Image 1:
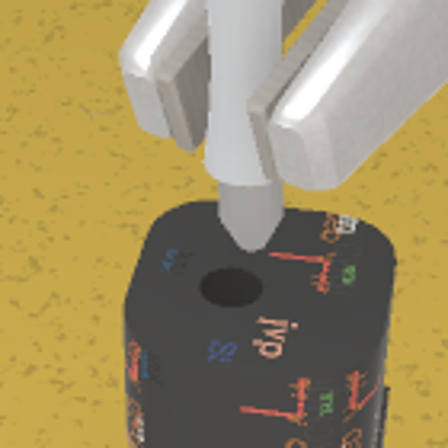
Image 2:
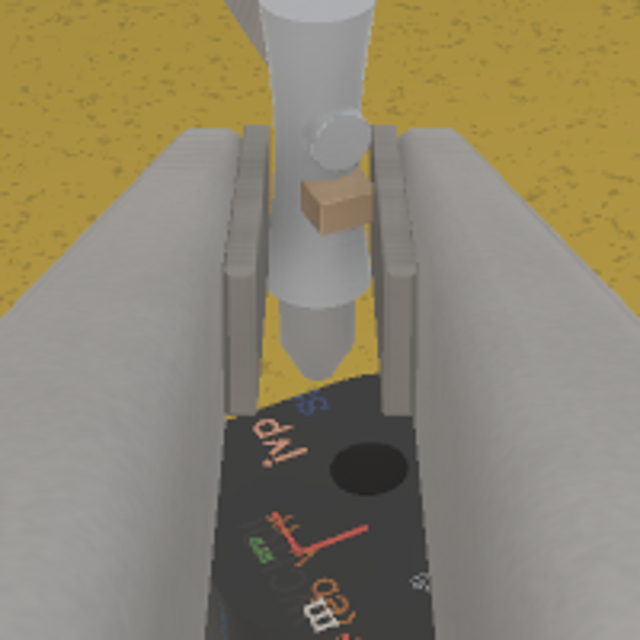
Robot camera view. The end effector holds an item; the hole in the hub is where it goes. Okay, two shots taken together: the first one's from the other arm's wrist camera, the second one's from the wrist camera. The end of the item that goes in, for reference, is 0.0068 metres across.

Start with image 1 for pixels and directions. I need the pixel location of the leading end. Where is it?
[252, 242]
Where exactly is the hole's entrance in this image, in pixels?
[231, 286]
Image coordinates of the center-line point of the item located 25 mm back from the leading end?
[245, 38]
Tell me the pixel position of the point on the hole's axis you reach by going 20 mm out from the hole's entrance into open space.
[234, 142]
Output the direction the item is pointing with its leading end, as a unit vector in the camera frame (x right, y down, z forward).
[0.02, 0.75, 0.66]
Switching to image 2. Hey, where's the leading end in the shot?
[317, 369]
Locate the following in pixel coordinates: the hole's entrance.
[369, 467]
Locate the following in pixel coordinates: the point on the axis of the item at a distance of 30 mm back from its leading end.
[317, 83]
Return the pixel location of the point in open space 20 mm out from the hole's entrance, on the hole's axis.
[358, 293]
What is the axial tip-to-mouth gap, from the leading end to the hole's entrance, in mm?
10 mm
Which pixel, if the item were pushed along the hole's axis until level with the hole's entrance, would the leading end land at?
[324, 452]
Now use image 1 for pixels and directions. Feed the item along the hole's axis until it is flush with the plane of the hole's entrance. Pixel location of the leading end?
[249, 311]
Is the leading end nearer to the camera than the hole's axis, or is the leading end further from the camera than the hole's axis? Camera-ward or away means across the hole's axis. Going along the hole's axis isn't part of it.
nearer
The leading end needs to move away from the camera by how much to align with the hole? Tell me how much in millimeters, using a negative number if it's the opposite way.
4
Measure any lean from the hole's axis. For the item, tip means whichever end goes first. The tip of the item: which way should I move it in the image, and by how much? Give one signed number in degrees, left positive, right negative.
3°
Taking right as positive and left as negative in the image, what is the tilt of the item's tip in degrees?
3°
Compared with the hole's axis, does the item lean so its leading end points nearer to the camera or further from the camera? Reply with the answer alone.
nearer
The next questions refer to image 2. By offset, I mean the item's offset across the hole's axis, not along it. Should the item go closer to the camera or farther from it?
Closer
